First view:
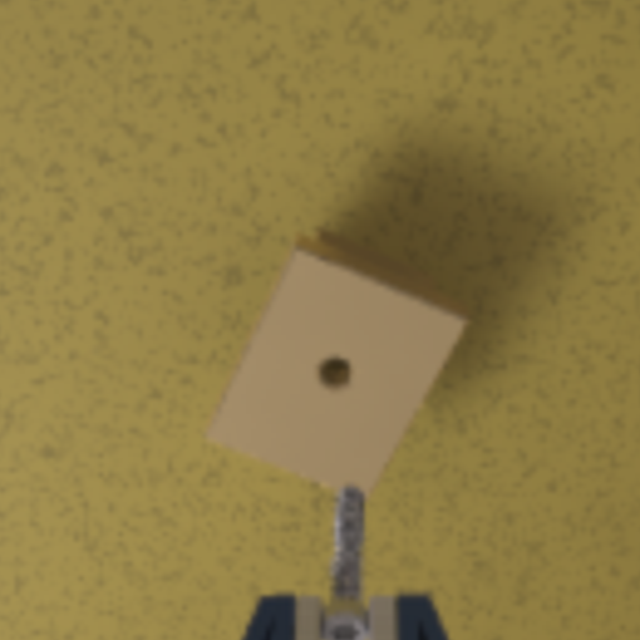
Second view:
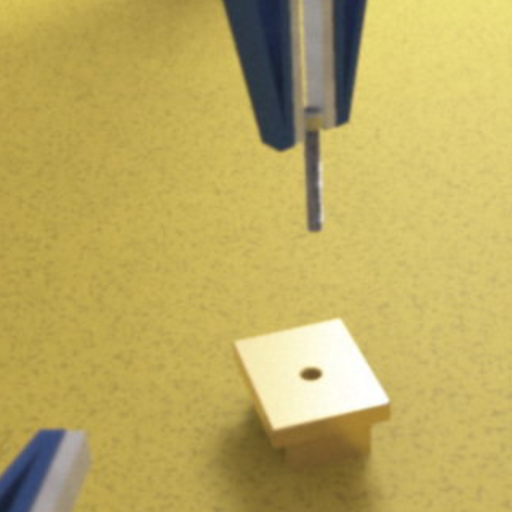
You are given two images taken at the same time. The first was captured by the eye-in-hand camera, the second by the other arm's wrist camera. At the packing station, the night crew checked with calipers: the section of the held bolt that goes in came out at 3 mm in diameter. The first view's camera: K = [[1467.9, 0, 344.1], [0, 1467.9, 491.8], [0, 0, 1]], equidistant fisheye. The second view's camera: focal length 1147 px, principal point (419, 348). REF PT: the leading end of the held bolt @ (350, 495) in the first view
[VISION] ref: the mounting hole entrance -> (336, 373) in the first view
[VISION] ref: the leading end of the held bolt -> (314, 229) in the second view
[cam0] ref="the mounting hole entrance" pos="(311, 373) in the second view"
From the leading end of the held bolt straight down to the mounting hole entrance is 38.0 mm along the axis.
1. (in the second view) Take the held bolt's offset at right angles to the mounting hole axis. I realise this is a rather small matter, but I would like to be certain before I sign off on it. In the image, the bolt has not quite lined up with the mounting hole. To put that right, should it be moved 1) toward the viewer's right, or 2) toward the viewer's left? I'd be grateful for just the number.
2
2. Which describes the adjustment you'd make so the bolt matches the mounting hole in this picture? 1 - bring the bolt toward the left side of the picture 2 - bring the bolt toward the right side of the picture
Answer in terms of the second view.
1
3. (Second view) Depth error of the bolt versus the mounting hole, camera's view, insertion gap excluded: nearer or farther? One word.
nearer
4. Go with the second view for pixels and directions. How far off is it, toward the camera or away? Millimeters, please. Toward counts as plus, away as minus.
+5.6 mm
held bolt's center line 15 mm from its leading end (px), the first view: (347, 580)
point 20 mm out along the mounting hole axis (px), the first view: (333, 452)
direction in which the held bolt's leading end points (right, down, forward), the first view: [0.03, -0.55, 0.83]
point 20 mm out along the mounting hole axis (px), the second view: (307, 293)
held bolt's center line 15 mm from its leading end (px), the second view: (312, 155)
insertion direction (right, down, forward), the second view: [-0.02, 0.80, 0.60]
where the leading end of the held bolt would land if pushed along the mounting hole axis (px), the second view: (321, 390)
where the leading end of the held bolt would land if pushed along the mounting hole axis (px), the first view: (353, 336)
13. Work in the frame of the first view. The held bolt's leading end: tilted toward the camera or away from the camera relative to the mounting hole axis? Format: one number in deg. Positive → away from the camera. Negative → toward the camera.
-0.8
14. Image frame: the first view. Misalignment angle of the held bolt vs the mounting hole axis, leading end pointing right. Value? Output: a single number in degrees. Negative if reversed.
0.9
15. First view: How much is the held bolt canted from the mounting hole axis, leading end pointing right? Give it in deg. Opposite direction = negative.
0.9
